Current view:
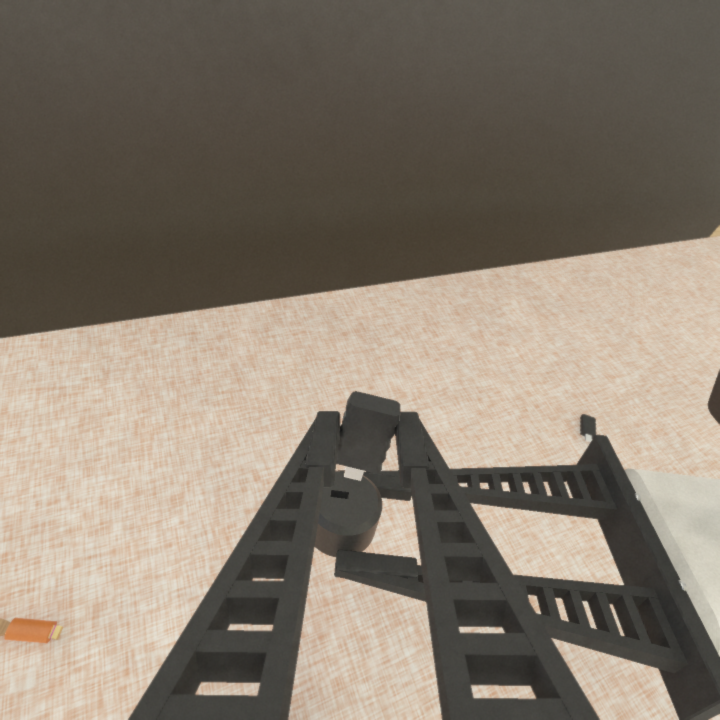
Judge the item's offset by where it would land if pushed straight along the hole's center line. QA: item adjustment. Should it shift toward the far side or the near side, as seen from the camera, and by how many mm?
Far side, 6.5 mm

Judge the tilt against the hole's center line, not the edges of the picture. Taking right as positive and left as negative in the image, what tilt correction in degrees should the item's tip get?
3°

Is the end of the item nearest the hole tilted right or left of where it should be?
left

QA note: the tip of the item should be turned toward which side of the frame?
Right

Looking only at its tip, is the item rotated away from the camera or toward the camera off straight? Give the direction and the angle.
Toward the camera, 2°

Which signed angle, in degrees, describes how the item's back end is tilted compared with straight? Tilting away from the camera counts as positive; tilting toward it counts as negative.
+2°

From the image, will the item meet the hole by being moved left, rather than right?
Yes
